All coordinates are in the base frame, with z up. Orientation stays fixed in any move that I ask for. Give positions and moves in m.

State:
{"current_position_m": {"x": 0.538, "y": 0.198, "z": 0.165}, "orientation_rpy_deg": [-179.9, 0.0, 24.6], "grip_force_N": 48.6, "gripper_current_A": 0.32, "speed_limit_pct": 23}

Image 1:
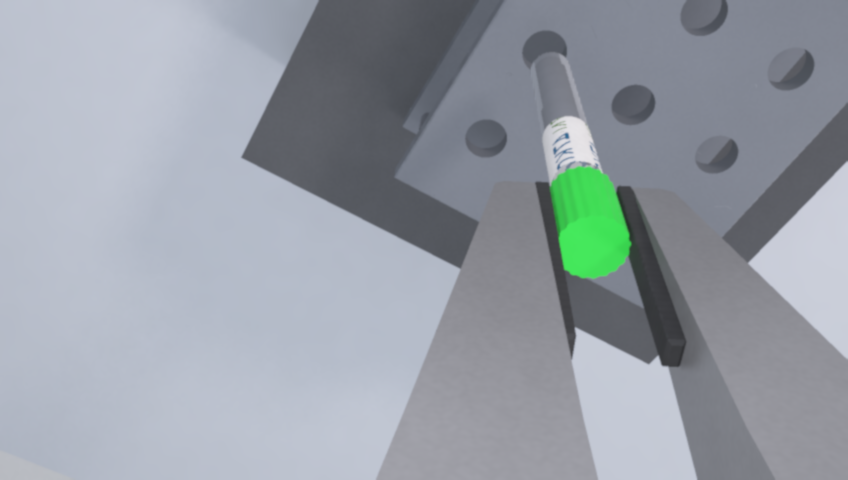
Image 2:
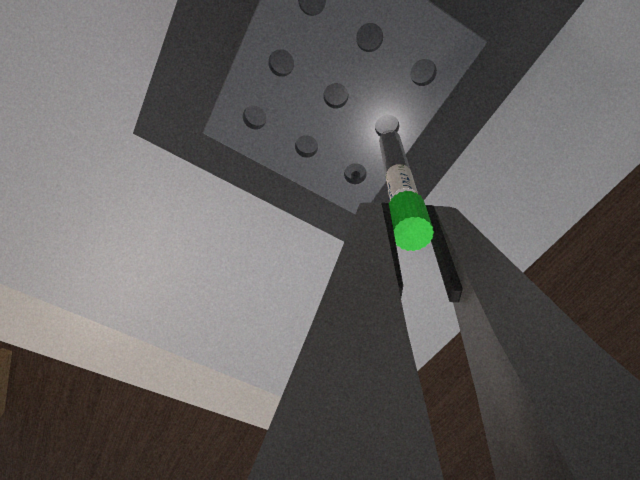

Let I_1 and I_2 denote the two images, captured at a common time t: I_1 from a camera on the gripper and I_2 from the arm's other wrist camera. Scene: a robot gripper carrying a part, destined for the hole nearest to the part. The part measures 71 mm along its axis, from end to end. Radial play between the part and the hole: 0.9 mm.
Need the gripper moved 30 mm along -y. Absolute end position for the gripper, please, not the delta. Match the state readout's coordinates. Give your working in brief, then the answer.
Now at {"x": 0.538, "y": 0.198, "z": 0.165}
Move by {"x": 0.000, "y": -0.030, "z": 0.000}
x: 0.538 + 0.000 = 0.538
y: 0.198 - 0.030 = 0.168
z: 0.165 + 0.000 = 0.165
Answer: {"x": 0.538, "y": 0.168, "z": 0.165}
